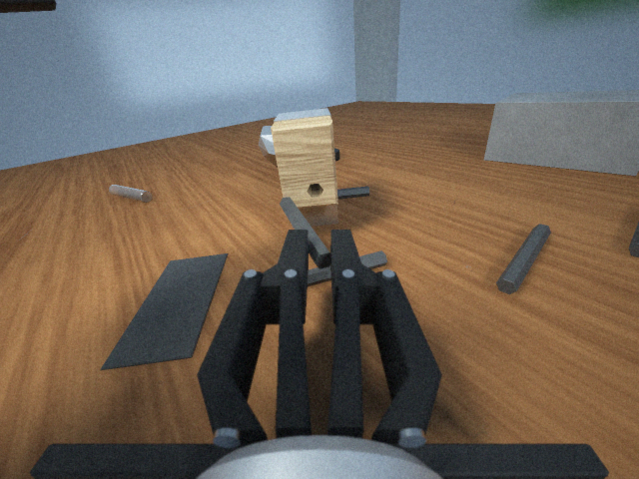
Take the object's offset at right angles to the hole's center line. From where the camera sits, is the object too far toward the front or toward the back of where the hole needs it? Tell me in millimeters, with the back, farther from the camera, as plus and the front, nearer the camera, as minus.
+9.1 mm
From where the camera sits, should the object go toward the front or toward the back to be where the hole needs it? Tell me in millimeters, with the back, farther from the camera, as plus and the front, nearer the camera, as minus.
-9.1 mm
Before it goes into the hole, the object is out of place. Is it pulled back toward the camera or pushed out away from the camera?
Pushed out
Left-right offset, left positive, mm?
19.6 mm
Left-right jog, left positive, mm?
-19.6 mm
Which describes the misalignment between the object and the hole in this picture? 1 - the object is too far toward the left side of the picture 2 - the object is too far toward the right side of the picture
1
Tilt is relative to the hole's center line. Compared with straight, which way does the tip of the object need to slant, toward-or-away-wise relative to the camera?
Toward the camera
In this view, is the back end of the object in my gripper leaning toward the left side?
No
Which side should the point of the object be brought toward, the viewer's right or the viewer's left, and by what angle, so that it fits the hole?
The viewer's right, 18°
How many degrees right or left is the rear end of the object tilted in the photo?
18° right.
